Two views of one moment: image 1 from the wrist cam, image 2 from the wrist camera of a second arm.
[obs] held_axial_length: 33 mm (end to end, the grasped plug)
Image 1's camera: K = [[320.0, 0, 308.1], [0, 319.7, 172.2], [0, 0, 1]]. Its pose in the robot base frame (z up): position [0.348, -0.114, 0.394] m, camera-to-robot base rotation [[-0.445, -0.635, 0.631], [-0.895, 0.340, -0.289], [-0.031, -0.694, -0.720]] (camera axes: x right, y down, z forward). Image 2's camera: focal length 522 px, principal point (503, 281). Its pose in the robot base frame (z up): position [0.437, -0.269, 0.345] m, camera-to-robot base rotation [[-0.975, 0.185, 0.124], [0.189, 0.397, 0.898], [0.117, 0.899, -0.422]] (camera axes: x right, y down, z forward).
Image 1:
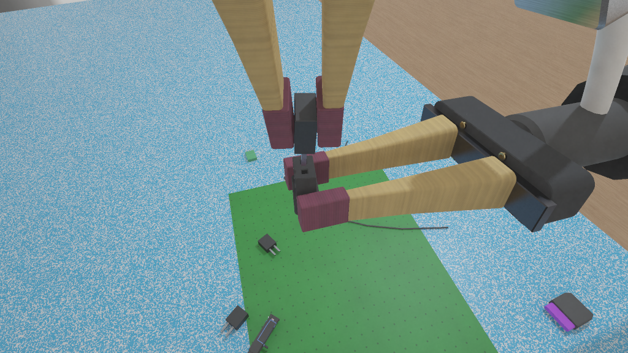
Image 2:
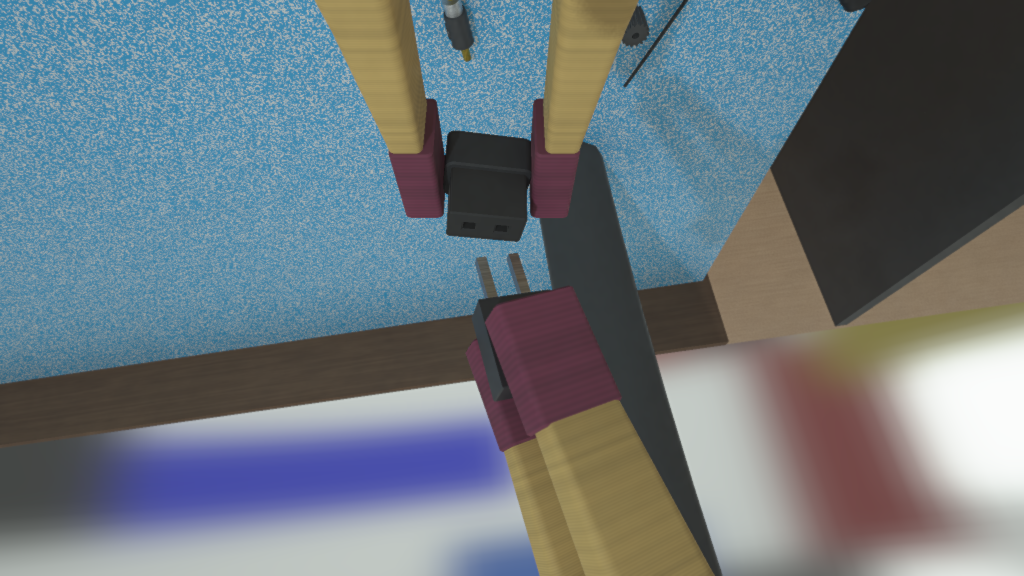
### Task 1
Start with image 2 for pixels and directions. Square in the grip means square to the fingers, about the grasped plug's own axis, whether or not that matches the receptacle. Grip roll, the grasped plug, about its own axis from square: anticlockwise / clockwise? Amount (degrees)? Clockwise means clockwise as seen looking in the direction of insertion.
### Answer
2° anticlockwise

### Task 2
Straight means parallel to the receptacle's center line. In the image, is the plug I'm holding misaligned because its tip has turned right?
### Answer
No

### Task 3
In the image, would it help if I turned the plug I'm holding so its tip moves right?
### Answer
Yes

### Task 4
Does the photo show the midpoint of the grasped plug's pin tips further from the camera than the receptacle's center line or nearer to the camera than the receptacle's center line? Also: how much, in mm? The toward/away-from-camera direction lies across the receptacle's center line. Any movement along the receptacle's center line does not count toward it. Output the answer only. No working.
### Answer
1 mm further

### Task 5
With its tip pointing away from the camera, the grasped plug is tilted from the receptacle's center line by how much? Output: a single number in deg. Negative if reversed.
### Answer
1

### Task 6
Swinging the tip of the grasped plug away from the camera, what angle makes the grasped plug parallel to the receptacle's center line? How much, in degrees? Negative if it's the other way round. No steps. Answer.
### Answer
-1
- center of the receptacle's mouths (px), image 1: (303, 166)
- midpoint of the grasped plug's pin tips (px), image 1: (303, 157)
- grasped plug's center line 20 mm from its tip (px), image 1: (304, 128)
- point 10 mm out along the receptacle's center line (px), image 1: (302, 150)
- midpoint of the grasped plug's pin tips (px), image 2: (496, 257)
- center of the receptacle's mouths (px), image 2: (485, 228)
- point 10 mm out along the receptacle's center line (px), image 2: (485, 264)
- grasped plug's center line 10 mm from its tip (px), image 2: (507, 294)
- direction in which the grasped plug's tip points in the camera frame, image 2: [-0.26, -0.86, 0.44]
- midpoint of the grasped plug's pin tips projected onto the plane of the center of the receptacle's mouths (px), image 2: (496, 229)
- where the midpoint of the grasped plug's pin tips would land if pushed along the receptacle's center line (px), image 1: (303, 169)

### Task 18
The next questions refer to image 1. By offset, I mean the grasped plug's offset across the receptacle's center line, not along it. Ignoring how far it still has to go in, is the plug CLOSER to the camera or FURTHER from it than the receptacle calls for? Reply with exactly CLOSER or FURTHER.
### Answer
CLOSER

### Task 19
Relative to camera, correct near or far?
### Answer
Far
